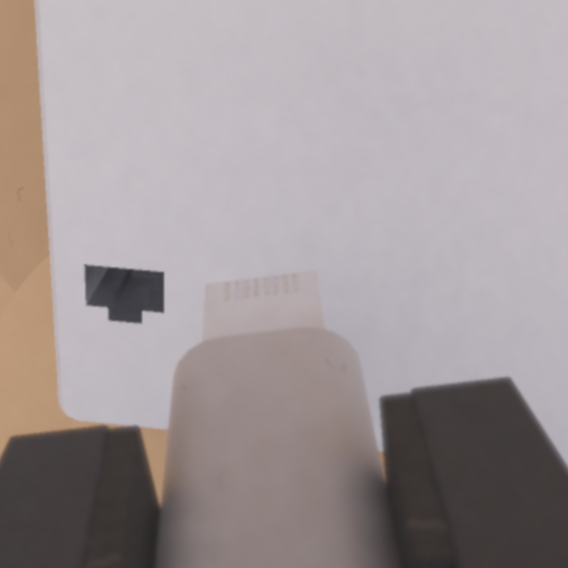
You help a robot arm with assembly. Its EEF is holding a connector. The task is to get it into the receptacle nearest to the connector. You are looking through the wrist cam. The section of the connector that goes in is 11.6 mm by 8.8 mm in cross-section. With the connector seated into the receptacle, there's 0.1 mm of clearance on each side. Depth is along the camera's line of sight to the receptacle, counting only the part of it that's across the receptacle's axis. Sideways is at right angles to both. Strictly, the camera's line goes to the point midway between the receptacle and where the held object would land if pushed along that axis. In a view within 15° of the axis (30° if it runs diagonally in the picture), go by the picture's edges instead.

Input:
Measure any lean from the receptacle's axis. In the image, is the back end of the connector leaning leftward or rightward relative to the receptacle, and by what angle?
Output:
Rightward, 9°
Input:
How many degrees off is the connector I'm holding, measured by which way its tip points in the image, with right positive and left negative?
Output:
-9°
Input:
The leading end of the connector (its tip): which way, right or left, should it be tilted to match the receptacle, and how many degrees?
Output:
Right, 9°
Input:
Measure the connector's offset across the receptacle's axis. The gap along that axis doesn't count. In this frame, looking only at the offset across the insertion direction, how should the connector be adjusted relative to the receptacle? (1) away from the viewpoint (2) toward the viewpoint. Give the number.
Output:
1
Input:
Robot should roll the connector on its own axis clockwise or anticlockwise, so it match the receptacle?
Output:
clockwise
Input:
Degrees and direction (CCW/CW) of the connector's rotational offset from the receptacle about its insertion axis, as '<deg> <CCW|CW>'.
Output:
10 CCW
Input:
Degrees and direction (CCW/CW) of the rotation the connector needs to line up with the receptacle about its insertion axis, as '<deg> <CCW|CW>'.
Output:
10 CW
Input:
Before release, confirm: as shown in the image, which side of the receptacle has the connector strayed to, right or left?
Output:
Right
